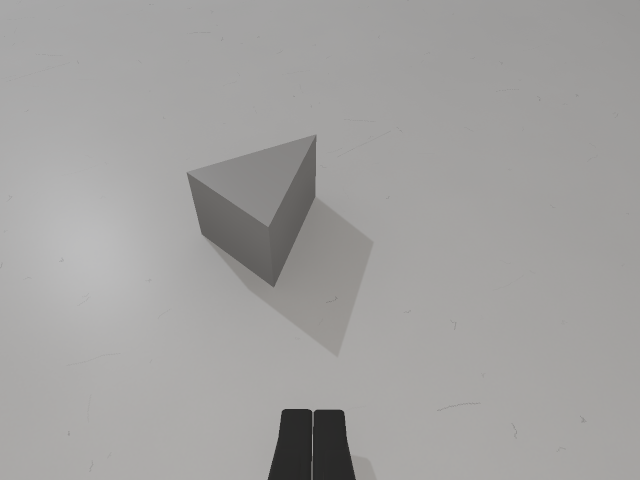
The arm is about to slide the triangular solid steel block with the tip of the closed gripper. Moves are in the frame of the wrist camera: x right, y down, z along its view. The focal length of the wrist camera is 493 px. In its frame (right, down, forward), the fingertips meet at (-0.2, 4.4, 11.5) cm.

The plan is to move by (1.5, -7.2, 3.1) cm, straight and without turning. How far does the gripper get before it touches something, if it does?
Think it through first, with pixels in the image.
Path of the gripper's tip: (312, 426) to (363, 144)
Height above the table: 0.5 cm to 3.0 cm
Nothing is in the way.
Answer: All the way
